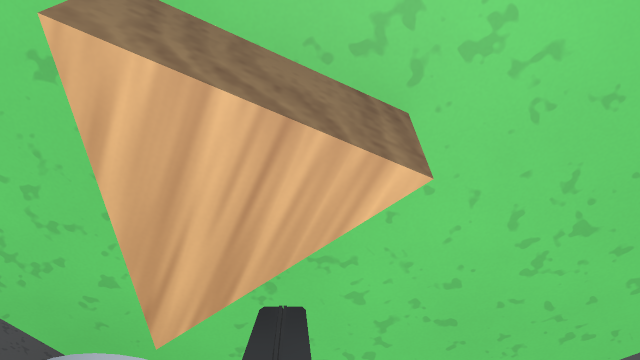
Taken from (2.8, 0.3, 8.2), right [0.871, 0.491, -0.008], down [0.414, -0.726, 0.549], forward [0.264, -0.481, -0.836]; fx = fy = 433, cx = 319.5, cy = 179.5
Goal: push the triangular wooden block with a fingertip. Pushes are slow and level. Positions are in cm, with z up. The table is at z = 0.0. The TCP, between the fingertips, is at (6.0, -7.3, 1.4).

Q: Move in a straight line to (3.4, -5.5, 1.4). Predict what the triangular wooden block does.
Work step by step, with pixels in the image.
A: The push goes from (283, 312) to (205, 214).
In the image, it goes mostly up.
The center of mass is at (227, 170). Projected to the push's height, it's at (225, 175).
The push's line passes left of the center of mass.
Pushing up, left of the center of mass, turns it clockwise.
Answer: It slides, and turns clockwise by about 25° (seen from above).
